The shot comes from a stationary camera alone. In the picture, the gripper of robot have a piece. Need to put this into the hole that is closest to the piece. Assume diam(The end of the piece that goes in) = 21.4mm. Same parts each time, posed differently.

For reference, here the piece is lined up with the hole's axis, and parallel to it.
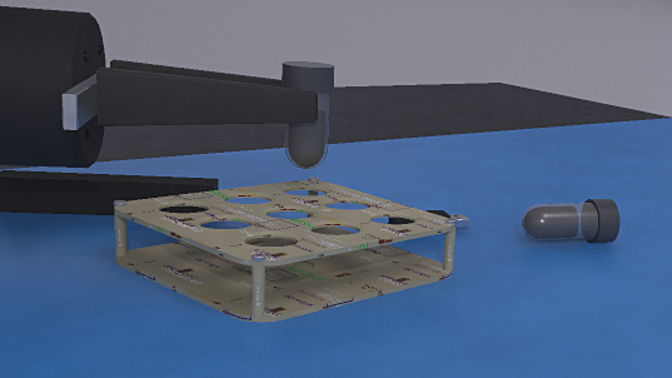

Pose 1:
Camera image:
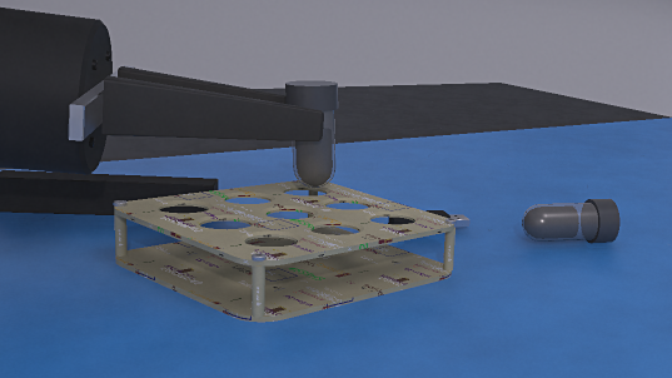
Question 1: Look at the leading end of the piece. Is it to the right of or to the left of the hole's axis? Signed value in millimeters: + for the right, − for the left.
+4.9

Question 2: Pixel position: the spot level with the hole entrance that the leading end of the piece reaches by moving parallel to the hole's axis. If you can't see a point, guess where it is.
(315, 192)

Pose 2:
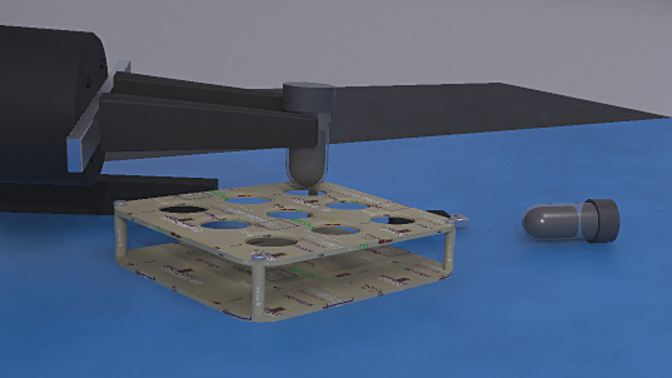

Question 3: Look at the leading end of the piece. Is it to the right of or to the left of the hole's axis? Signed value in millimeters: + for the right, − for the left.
+0.4

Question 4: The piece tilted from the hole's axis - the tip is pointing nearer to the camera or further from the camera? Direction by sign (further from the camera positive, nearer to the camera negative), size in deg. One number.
-2

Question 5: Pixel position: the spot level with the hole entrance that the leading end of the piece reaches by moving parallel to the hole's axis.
(306, 189)

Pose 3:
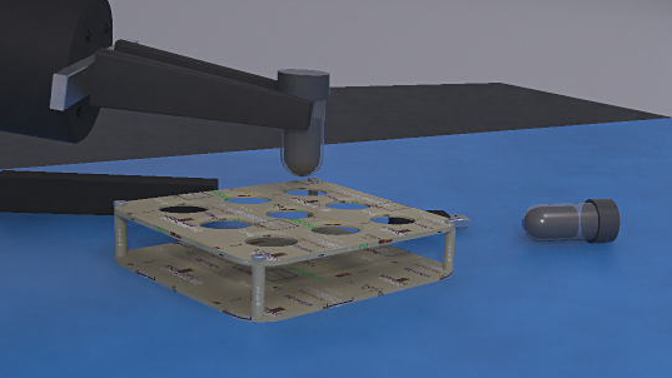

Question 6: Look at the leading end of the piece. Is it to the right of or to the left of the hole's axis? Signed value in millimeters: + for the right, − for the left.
-2.0

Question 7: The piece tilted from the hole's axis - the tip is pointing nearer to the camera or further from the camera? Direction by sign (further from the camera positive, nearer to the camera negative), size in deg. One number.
0

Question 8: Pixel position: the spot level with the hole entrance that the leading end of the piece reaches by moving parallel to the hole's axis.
(301, 190)

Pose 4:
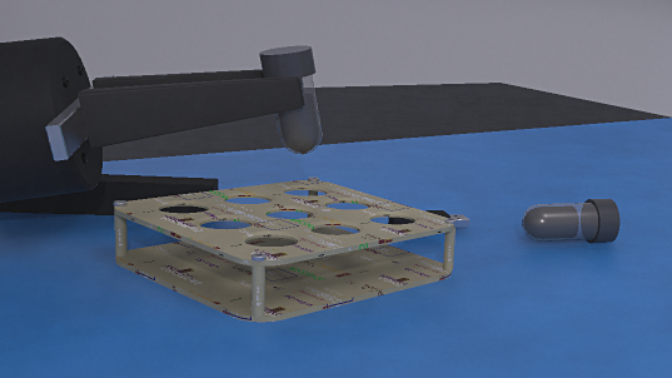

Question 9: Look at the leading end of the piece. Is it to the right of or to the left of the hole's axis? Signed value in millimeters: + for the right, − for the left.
-1.0

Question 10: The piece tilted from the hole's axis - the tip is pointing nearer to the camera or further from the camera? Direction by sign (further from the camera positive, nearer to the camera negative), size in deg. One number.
+2

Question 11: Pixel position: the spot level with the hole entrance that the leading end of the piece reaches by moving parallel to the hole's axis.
(303, 189)
